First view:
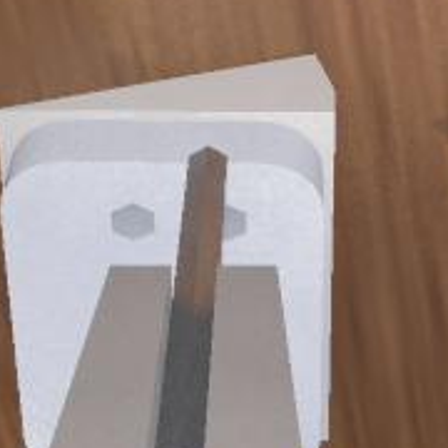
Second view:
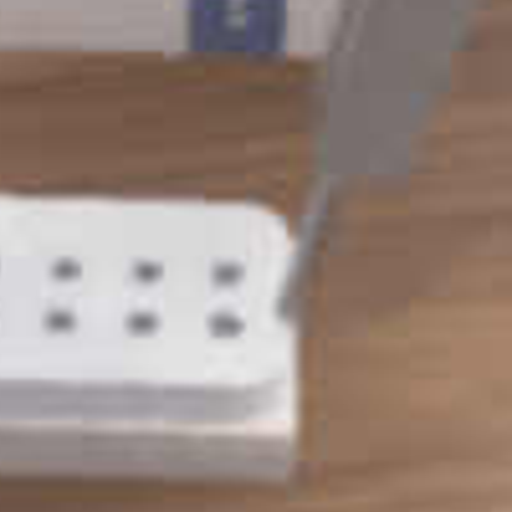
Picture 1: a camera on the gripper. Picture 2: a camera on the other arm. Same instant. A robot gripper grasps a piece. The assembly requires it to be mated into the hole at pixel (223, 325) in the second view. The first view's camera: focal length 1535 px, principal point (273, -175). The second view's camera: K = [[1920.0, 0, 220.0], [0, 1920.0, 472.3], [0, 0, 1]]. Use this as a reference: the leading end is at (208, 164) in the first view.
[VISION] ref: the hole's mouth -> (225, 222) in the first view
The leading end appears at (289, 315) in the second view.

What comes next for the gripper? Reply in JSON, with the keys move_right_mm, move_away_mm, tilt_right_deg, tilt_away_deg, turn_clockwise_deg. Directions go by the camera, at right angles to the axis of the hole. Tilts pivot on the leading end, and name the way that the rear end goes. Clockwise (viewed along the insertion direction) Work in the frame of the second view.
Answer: {"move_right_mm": -9.2, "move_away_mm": -1.8, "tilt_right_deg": -12, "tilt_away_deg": 1, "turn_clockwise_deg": 0}
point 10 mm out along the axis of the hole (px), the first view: (221, 283)
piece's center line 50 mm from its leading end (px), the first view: (183, 440)
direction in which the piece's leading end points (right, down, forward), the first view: [0.00, -0.25, 0.97]
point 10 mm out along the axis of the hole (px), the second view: (224, 271)
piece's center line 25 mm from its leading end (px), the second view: (337, 180)
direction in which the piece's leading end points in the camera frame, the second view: [-0.22, 0.65, 0.73]
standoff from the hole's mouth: 0.06 cm
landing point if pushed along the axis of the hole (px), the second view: (289, 319)
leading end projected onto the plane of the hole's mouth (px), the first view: (208, 161)

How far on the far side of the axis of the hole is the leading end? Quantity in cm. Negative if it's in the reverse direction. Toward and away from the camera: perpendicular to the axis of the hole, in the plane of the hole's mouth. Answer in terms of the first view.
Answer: -0.91

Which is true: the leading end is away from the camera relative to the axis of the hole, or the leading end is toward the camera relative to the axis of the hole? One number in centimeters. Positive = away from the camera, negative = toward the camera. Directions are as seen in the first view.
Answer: -0.91
